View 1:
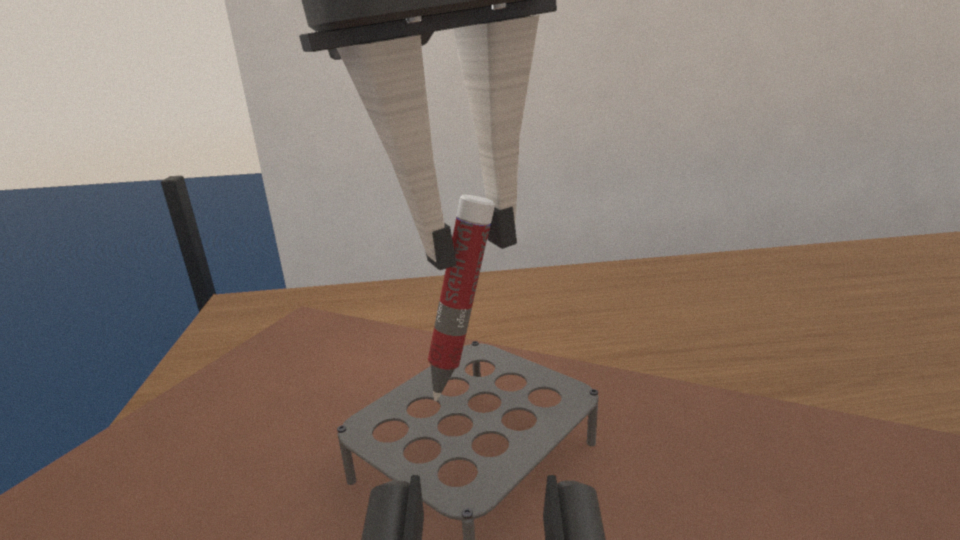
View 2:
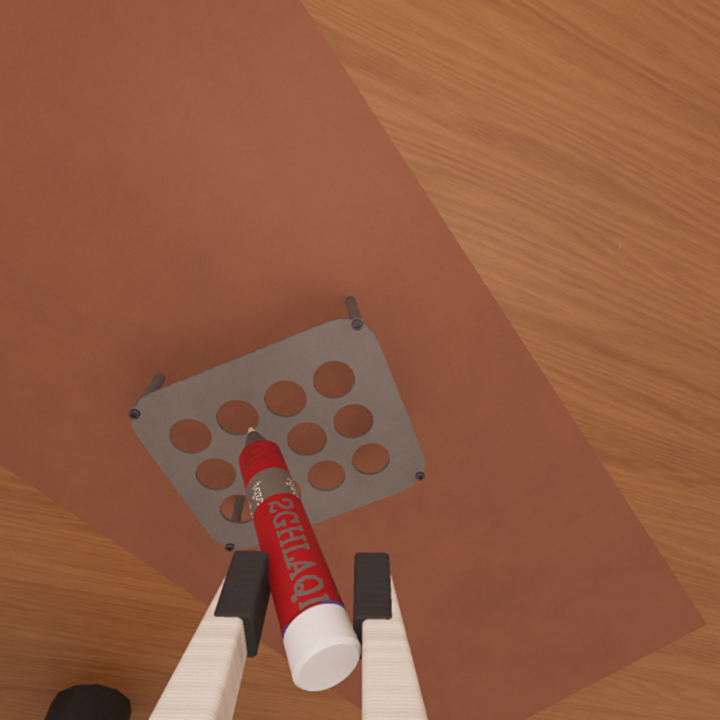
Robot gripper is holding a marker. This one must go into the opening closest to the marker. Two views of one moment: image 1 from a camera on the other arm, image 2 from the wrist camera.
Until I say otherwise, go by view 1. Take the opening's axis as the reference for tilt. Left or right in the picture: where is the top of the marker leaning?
Right
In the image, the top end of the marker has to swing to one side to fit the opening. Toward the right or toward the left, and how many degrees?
Toward the left, 15°
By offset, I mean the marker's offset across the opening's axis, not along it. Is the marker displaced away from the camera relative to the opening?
No
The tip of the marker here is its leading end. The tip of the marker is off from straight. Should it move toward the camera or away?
away
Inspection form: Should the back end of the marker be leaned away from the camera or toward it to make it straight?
The back end should be leaned 6° toward the camera.
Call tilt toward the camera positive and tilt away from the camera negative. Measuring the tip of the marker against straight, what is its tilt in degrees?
+6°
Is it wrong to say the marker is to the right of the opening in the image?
No
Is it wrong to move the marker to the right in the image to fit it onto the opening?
Yes
